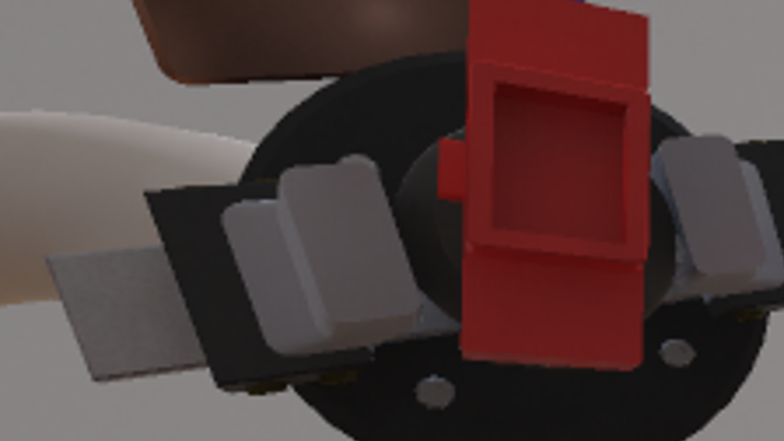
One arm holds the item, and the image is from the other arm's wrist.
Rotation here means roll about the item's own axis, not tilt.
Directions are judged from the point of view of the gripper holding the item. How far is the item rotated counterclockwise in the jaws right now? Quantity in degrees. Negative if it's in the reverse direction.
16
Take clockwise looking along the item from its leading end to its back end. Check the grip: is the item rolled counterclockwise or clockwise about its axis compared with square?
clockwise
